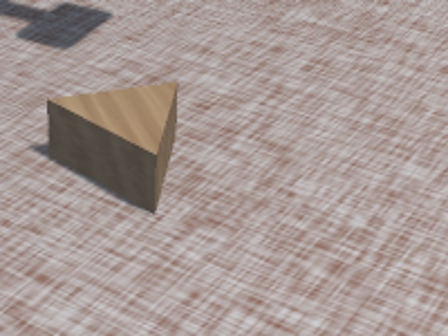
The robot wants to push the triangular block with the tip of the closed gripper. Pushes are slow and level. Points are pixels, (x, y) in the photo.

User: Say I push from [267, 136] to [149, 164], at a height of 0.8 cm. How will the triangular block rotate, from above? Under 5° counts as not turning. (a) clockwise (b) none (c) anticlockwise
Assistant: a
